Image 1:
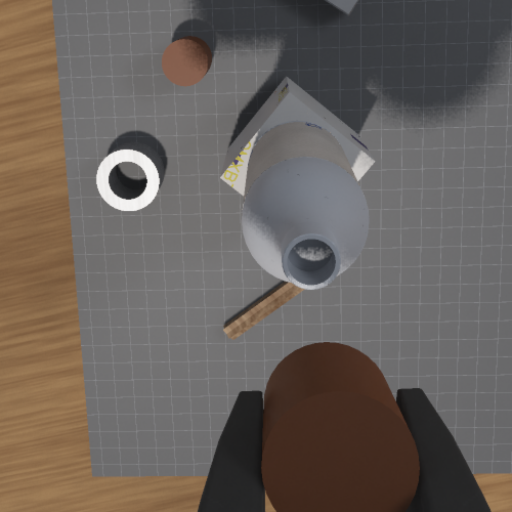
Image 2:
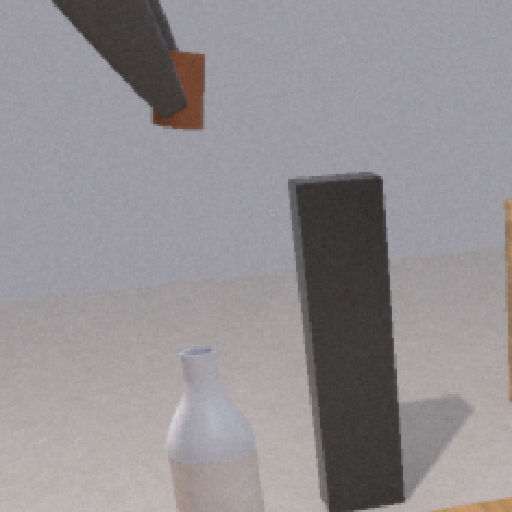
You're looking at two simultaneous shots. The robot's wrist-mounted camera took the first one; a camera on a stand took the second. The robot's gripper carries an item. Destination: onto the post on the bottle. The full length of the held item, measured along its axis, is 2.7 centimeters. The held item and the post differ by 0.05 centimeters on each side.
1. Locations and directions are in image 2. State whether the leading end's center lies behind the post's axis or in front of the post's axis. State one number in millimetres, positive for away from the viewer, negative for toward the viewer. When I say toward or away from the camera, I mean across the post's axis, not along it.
+0.8
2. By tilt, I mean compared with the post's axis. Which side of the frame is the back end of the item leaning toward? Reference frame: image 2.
Right
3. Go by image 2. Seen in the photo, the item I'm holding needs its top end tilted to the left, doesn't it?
Yes
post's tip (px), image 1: (311, 262)
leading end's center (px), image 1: (327, 403)
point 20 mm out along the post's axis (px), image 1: (315, 287)
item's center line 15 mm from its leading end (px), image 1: (333, 436)
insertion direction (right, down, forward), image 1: [0.05, -0.25, 0.97]
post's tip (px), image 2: (197, 351)
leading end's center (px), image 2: (177, 126)
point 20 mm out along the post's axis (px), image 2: (190, 305)
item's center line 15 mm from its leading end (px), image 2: (178, 85)
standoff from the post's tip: 90.4 mm
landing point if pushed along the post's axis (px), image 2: (209, 349)
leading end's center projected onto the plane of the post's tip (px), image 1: (304, 243)
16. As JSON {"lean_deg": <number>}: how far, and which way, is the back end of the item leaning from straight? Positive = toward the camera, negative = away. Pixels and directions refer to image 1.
{"lean_deg": 9}
